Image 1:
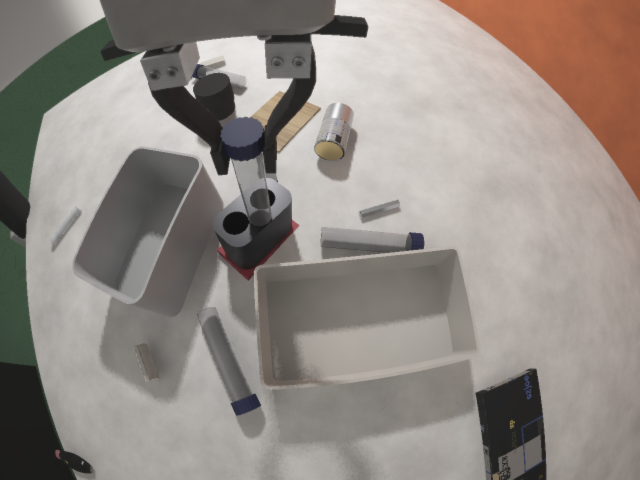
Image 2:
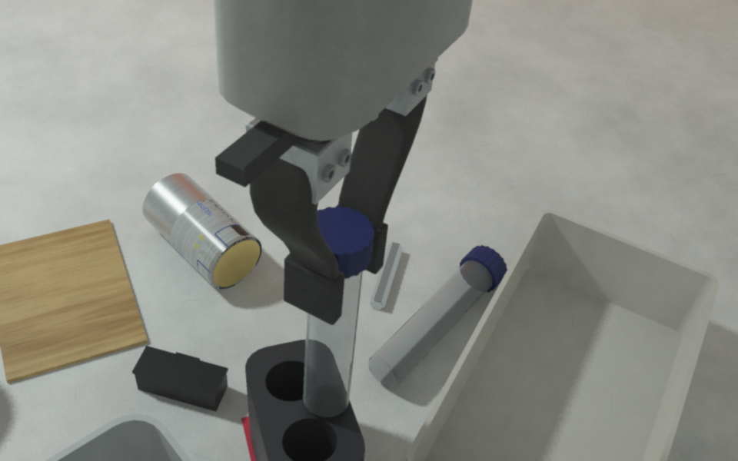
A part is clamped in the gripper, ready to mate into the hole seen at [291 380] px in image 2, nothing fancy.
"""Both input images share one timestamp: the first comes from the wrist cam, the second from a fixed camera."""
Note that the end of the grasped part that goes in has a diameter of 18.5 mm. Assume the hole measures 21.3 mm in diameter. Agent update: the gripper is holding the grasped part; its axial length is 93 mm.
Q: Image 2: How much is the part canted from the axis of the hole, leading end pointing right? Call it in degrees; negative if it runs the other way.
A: -2

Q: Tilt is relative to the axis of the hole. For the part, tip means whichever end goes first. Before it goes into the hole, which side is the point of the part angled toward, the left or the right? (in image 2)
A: It's angled toward the left.

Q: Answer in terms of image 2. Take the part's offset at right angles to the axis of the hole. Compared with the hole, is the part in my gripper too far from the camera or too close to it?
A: It's too close to the camera.

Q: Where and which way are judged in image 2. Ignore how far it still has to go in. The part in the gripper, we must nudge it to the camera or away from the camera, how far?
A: Away from the camera, 11 mm.

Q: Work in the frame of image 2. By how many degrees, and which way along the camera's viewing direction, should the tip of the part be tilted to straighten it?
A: 2° toward the camera

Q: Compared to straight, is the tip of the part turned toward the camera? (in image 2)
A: No
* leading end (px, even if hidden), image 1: [259, 216]
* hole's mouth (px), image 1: [262, 198]
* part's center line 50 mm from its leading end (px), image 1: [251, 179]
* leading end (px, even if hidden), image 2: [326, 399]
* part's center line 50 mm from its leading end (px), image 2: [332, 317]
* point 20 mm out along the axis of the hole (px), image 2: [290, 348]
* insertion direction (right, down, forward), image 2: [-0.05, 0.75, 0.66]
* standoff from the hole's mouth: 1 mm
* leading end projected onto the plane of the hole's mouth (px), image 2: [326, 401]
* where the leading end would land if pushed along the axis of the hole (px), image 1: [260, 217]

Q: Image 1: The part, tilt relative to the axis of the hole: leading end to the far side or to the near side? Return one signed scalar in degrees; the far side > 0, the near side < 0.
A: 2
